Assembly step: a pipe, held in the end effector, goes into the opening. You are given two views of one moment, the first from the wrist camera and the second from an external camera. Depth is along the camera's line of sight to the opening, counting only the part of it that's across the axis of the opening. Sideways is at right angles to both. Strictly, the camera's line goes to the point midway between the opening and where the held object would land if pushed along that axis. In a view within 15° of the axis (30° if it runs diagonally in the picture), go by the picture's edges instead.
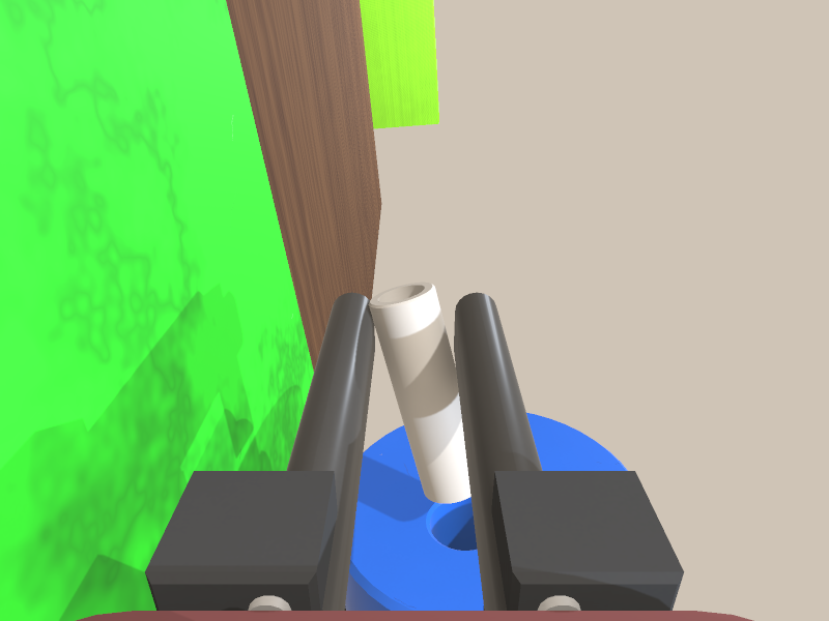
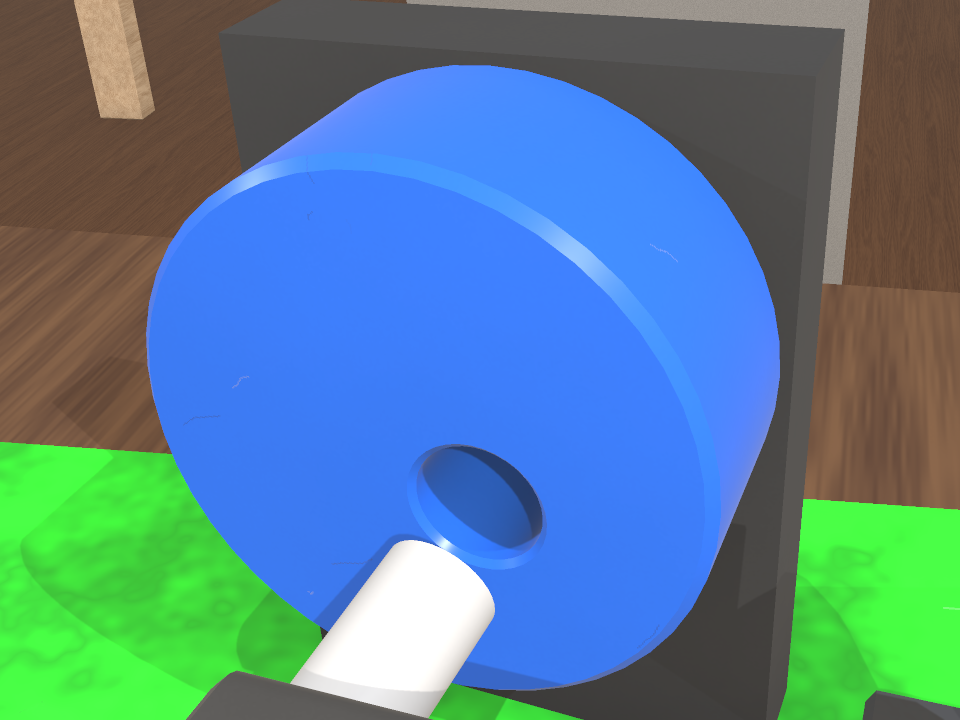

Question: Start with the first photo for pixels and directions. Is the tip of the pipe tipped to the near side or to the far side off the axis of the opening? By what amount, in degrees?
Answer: 7 degrees to the near side
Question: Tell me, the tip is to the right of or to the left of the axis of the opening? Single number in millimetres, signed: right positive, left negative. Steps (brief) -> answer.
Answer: Tip at [453, 483], opening at [464, 519]
Gap along the axis ≈ 15.8 mm
Pushed straight in, it lands at [455, 522]
Its miss has a component of 9.1 px left
Scale that way ≈ 3.15 px/mm
Offset = 9.1 / 3.15 = 2.9 mm
=> -2.9
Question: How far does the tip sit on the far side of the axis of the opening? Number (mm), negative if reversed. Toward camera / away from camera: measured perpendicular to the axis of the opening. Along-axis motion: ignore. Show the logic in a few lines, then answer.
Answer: The first photo: tip at [453, 483], opening at [464, 519]
The second photo: tip at [441, 584], opening at [475, 508]
Let g be the gap along the axis, d the offset away from the first photo's camera, and s the offset to the right in the first photo
s ≈ -2.9 mm
In the first photo it looks 10.5 mm out along the axis: 0.72 g + 0.7 d + 0.01 s = 10.5
In the second photo it looks 2.3 mm across the axis (right is positive): -0.88 d - 0.48 s = 2.3
Solving: g = 15.6 mm, d = -1.0 mm
=> -1.0
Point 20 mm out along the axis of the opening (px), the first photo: [462, 470]
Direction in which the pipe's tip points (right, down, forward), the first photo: [0.25, 0.92, 0.29]
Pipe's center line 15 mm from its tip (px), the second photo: [389, 659]
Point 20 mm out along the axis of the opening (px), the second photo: [421, 586]
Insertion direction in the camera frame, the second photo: [0.40, -0.49, 0.77]
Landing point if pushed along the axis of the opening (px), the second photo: [482, 523]
